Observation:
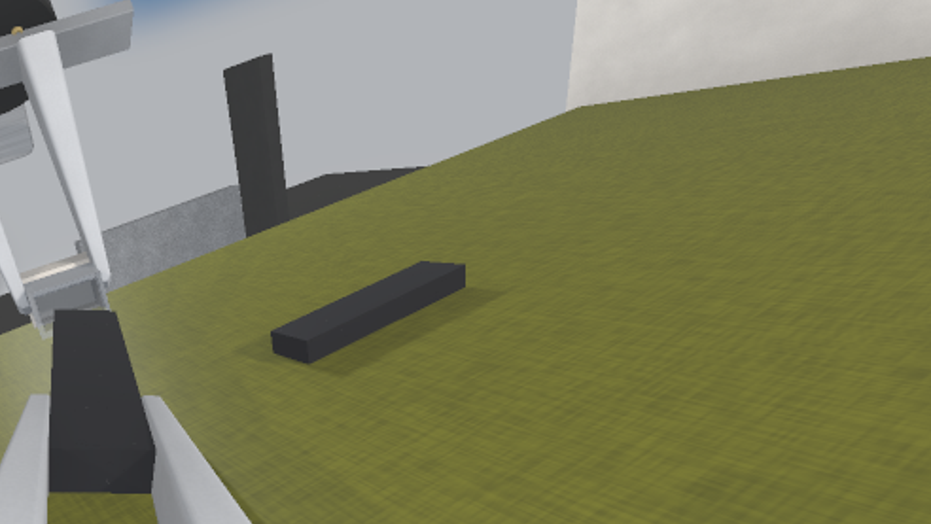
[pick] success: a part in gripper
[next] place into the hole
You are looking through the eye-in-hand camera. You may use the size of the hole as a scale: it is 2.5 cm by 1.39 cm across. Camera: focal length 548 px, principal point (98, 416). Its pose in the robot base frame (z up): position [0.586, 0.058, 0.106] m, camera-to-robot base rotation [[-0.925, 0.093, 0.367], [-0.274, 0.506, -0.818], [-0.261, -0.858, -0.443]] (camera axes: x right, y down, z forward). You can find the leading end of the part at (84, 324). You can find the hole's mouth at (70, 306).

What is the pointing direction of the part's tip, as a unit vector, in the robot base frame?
[0.34, -0.94, 0.03]

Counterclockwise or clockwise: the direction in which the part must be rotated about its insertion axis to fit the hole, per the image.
counterclockwise

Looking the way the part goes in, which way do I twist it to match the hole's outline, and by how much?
Counterclockwise, 18°

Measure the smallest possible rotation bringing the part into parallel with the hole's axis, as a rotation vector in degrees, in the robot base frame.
[0, 0, 9]
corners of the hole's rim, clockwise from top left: (34, 299), (96, 279), (105, 312), (46, 332)
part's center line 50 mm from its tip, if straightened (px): (116, 374)
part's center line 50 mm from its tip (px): (91, 382)
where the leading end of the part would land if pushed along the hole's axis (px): (74, 309)

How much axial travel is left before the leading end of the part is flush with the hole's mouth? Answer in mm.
Can't tell exactly at this size: roughly 13 to 36 mm. A closer look would help.

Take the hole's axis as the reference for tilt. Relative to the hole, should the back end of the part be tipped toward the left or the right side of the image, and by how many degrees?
Toward the right side, 8 degrees

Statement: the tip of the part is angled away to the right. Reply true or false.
true
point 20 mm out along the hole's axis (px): (79, 319)

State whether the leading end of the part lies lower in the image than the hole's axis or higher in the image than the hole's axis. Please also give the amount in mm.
lower, 1.3 mm

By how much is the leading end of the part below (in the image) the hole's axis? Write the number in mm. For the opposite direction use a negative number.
1.3

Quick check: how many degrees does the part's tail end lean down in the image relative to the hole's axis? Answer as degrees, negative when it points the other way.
2

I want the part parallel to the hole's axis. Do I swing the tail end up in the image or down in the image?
up
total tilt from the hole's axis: 9°
